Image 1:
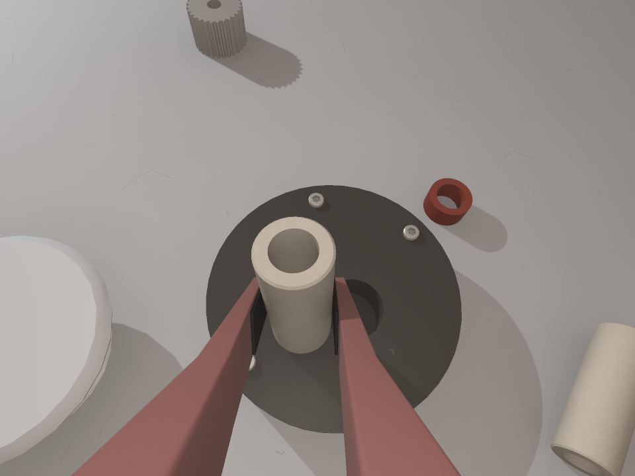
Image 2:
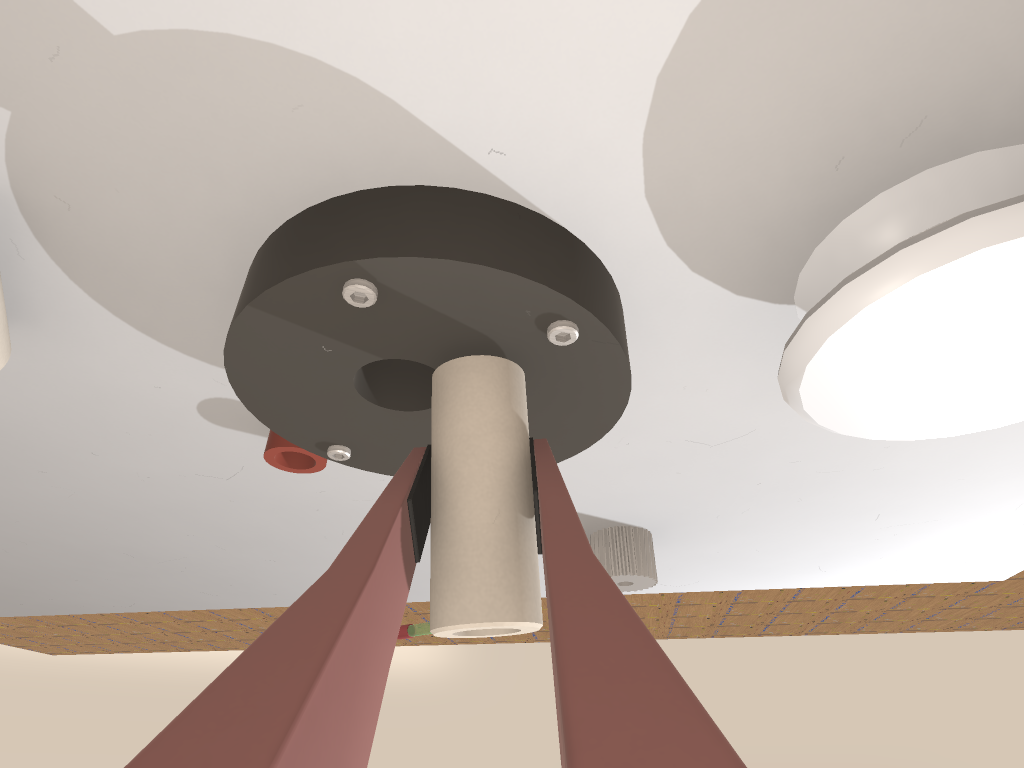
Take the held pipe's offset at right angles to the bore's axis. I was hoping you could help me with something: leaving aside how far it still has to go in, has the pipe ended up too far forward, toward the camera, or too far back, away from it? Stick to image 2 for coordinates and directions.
forward

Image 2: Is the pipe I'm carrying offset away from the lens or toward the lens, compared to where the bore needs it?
It's offset toward the lens.

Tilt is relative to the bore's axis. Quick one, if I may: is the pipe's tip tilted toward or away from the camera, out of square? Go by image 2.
Toward

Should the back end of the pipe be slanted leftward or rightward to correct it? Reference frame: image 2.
It should be slanted leftward.

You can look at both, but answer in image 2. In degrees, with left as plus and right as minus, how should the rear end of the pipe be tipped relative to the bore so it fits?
+4°

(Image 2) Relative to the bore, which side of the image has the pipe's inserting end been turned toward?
Left

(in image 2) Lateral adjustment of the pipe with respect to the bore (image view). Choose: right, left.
Left

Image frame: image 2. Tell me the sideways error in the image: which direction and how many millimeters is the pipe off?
Right, 17.3 mm

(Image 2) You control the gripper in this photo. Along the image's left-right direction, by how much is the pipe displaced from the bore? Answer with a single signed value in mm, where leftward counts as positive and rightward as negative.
-17.3 mm
